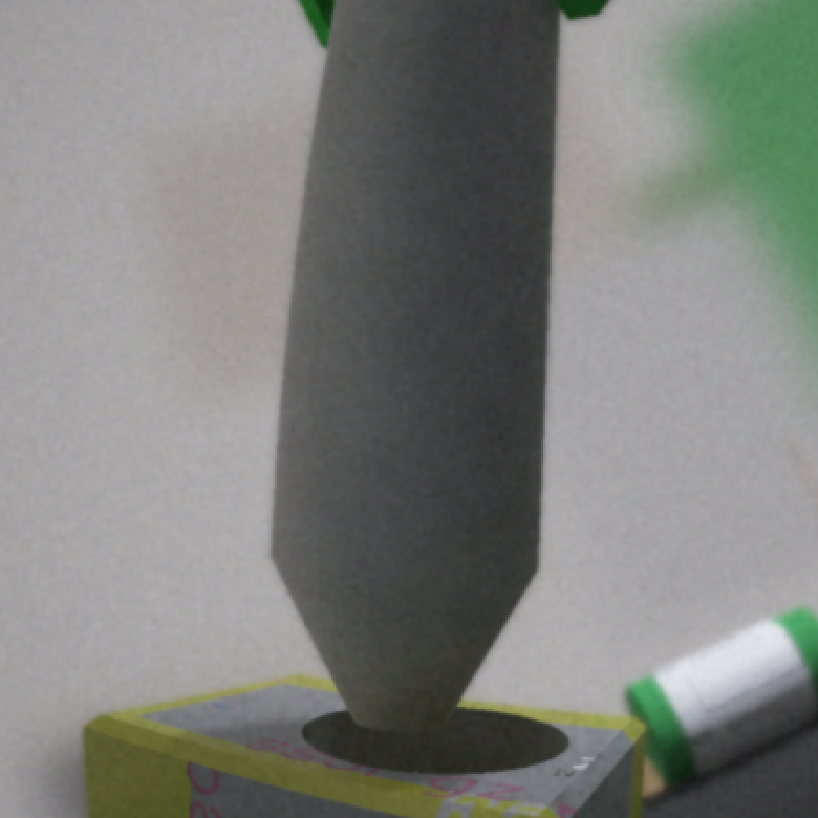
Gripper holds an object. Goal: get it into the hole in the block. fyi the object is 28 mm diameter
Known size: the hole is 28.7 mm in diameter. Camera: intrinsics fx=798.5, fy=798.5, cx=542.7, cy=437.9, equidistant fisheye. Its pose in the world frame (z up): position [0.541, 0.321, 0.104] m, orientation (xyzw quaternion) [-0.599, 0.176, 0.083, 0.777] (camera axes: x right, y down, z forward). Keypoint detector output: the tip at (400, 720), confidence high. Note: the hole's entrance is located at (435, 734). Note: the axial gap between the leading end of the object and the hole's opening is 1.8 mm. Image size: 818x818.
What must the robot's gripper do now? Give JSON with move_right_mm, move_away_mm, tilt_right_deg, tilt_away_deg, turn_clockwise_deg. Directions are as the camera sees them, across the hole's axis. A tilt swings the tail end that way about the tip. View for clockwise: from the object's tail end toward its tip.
{"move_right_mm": 3.8, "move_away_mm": 1.5, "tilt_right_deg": 0, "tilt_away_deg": 0, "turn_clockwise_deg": 0}
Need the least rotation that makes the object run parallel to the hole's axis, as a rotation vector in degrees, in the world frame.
[0, 0, 0]
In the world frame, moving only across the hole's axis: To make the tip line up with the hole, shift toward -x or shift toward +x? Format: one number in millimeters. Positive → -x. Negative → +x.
-3.5
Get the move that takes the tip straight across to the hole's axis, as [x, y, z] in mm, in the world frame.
[3.5, 1.7, -1.2]
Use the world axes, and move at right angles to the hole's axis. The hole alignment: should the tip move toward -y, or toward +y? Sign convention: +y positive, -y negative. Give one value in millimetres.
1.7
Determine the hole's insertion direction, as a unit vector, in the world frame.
[-0.39, 0.16, -0.91]
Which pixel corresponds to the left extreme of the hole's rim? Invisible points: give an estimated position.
(302, 727)
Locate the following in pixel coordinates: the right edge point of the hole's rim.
(567, 736)
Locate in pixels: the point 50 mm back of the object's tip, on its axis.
(423, 254)
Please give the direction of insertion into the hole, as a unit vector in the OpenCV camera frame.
[-0.04, 0.99, -0.12]
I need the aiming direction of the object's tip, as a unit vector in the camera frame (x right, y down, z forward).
[-0.04, 0.99, -0.12]
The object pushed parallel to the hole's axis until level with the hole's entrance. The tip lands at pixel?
(399, 736)
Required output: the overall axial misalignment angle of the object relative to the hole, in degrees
0°
